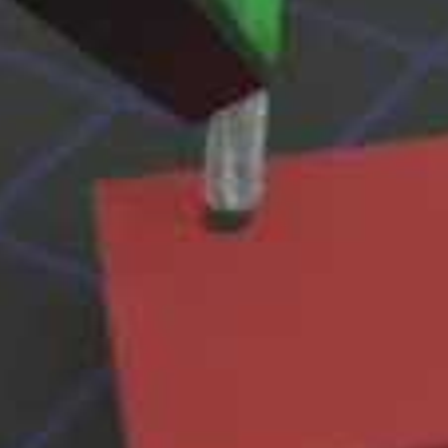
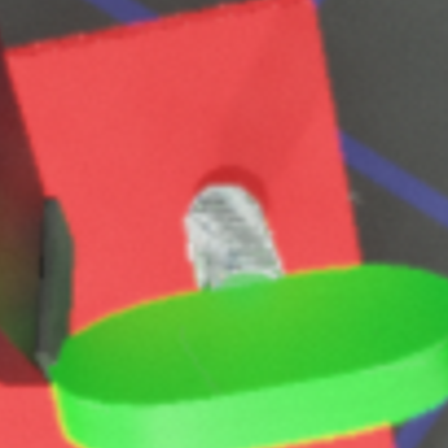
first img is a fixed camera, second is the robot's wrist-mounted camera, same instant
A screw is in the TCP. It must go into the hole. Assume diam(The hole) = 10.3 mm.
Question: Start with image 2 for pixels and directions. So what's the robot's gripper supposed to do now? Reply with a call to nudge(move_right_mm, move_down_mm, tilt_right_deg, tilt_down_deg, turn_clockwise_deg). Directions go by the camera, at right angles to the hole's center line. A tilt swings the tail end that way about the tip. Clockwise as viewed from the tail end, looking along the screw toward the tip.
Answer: nudge(0.7, -1.3, -6, -5, 0)
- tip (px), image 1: [232, 196]
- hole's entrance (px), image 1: [226, 217]
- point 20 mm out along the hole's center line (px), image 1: [222, 132]
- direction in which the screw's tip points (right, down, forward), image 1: [-0.12, 0.89, 0.43]
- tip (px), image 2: [224, 221]
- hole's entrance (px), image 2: [230, 203]
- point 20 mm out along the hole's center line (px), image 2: [226, 235]
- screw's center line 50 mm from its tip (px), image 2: [265, 368]
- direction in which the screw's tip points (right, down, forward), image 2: [-0.10, -0.40, 0.91]
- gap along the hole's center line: 5.5 mm
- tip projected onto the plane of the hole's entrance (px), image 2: [225, 213]
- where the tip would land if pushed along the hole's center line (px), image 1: [233, 219]
